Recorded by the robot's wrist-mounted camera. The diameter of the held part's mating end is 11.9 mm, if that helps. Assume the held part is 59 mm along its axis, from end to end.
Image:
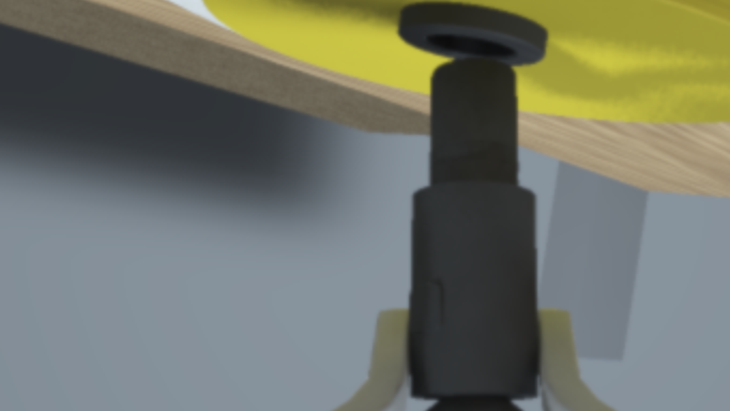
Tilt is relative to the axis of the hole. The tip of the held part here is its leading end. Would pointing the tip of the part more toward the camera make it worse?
No
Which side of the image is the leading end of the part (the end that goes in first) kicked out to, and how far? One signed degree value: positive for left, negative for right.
8.6°
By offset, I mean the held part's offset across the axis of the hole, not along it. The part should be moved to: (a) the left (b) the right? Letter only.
a
